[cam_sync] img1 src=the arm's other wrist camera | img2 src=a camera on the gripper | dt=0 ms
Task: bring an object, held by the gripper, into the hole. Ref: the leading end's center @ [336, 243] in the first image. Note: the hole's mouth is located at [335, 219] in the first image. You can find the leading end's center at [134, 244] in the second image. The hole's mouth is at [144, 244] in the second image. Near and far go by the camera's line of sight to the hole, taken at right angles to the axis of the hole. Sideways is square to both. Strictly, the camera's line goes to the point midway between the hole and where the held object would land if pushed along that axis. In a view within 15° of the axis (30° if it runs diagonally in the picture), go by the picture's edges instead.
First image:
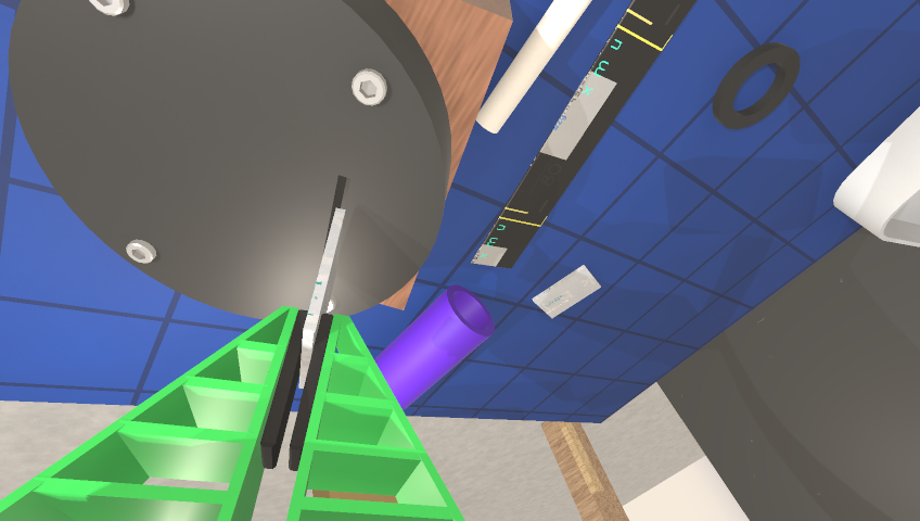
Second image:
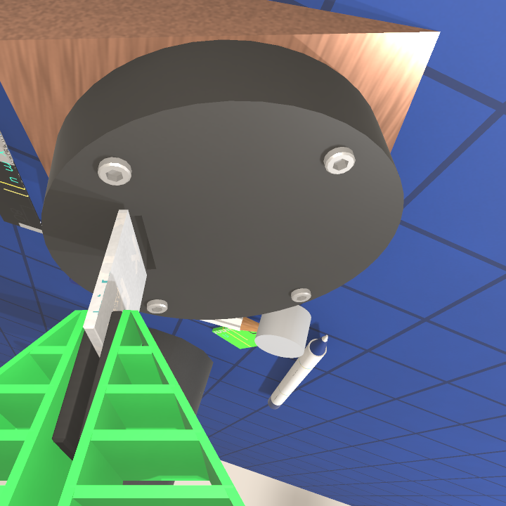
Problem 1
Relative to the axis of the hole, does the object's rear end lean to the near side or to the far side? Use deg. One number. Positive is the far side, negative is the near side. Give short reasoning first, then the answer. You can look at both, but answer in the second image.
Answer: If it were straight, the object would be seen about 55° from end-on
It's seen about 49° from end-on
Its rear end leans 55 - 49 = 6° to the near side, so its leading end points to the far side
Final answer: -6
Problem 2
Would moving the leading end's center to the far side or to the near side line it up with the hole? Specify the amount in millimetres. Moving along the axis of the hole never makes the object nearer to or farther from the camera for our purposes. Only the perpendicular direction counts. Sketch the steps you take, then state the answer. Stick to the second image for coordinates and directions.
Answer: The second image: leading end at [134, 244], hole at [144, 244]
The first image: leading end at [336, 243], hole at [335, 219]
Let g be the gap along the axis, d the offset away from the second image's camera, and s the offset to the right in the second image
s ≈ -2.5 mm
In the second image it looks 0.0 mm out along the axis: 0.82 g + 0.57 d + 0.01 s = 0.0
In the first image it looks 5.2 mm out along the axis: 0.62 g - 0.78 d = 5.2
Solving: g = 3.0 mm, d = -4.3 mm
Final answer: Far side, 4.3 mm
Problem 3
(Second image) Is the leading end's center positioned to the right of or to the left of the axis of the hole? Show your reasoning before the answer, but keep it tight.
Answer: Leading end at [134, 244], hole at [144, 244]
Gap along the axis ≈ 3.0 mm
Pushed straight in, it lands at [134, 235]
Its miss has a component of 10.0 px left
Scale that way ≈ 3.97 px/mm
Offset = 10.0 / 3.97 = 2.5 mm
Final answer: Left
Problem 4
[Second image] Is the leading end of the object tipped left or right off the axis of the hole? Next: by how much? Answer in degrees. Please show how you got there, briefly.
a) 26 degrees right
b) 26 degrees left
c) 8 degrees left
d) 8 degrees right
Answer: Leading end at [134, 244]
20 mm back along its center line: [117, 310]
If it were straight, that would be at [130, 316]
The difference has a component of 13.1 px left
At about 4.66 px/mm, that's 13.1 / 4.66 = 2.8 mm
Its rear end leans asin(2.8 / 20) = 8° that way, so its leading end points right
Final answer: d
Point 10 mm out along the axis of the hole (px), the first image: [323, 244]
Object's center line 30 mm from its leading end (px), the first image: [308, 353]
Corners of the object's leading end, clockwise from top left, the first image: [336, 207], [345, 209], [336, 274], [327, 272]
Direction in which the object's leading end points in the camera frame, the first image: [0.00, -0.74, 0.67]
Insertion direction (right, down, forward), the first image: [0.06, -0.61, 0.79]
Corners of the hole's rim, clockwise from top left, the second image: [129, 216], [141, 215], [156, 268], [146, 269]
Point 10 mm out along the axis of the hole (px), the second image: [143, 277]
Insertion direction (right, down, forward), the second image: [-0.11, -0.83, 0.55]
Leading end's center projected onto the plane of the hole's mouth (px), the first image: [339, 236]
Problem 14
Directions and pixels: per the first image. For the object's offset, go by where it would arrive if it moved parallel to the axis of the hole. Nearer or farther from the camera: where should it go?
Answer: nearer
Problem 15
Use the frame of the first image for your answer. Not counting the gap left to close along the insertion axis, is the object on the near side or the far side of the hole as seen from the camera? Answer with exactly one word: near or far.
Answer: far
